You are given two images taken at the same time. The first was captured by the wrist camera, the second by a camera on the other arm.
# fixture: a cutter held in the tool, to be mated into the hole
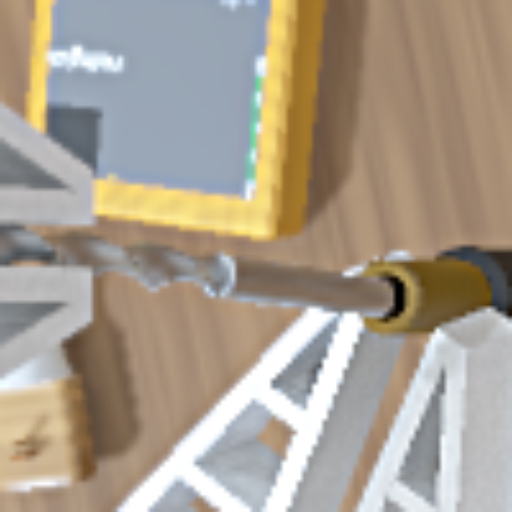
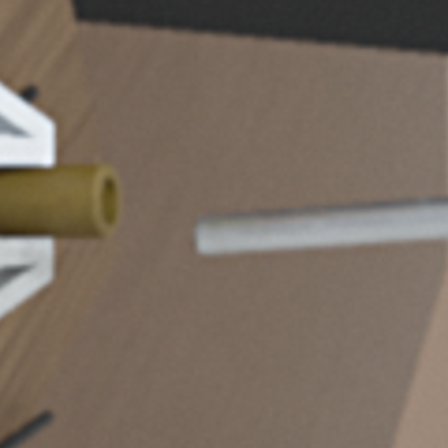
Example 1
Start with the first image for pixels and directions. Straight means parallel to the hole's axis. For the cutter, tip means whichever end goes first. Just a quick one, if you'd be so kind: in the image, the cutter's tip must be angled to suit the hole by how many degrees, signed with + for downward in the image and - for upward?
-5°
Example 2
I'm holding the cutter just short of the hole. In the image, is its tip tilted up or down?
Down
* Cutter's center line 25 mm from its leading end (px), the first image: x=233, y=277
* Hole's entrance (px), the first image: x=385, y=297
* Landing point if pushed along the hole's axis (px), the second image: x=116, y=234
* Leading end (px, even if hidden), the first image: x=379, y=298
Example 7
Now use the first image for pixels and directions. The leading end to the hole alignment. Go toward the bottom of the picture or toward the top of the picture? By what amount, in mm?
0.1 mm up
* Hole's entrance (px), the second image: x=109, y=201
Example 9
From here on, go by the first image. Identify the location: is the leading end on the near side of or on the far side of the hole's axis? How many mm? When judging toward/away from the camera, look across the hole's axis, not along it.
4.2 mm to the near side
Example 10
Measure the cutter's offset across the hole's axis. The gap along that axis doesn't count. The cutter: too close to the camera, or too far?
Too close
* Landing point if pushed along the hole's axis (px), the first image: x=421, y=297
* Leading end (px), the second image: x=197, y=235
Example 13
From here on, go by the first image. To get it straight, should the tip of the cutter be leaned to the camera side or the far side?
Lean it 3° to the far side.
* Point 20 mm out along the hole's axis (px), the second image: x=295, y=201
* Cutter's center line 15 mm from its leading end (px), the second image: x=341, y=224
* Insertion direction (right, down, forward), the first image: [0.64, 0.01, 0.77]
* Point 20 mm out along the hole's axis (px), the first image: x=285, y=298
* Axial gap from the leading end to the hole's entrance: 9.1 mm
